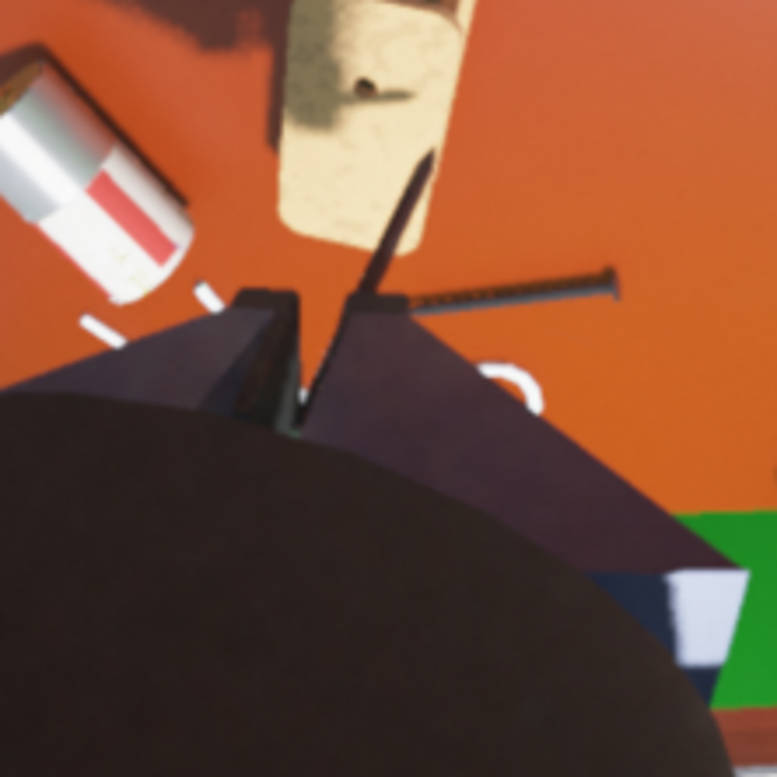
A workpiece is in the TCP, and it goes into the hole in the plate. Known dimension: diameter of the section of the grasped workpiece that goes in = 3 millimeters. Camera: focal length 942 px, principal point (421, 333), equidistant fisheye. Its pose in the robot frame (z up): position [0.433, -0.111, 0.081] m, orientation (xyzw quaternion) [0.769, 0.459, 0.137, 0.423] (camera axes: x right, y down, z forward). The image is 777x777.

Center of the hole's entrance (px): (365, 87)
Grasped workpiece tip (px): (435, 145)
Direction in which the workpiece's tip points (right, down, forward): [0.34, -0.81, 0.47]
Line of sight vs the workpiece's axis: 51°
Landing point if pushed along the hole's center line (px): (447, 97)
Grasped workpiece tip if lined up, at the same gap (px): (347, 134)
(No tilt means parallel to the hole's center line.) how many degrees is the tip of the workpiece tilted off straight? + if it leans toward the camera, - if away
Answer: +10°
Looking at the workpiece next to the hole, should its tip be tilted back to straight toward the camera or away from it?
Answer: Its tip should be tilted back away from the camera.
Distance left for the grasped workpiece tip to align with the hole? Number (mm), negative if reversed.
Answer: +13.2
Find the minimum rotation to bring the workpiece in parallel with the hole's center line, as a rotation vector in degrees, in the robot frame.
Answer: [-12, -1, 0]
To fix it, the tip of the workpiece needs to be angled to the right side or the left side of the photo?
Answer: It needs to be angled to the left side.
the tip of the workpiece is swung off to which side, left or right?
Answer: right
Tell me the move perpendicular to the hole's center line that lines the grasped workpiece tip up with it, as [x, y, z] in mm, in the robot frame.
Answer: [-7.7, -11.2, 0.0]
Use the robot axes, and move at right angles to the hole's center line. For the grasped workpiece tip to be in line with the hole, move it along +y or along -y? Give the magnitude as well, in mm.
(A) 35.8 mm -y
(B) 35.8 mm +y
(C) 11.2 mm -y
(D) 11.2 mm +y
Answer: C
